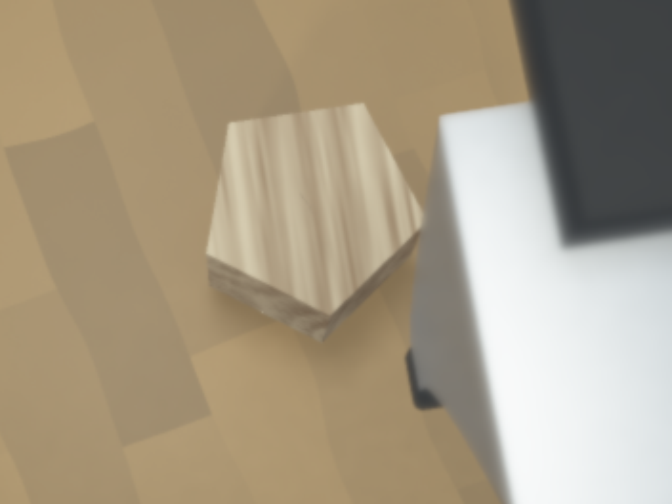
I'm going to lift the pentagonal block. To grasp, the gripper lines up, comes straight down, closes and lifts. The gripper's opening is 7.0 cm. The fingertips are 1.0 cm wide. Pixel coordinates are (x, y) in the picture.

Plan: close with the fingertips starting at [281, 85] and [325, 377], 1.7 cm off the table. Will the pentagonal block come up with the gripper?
Yes.
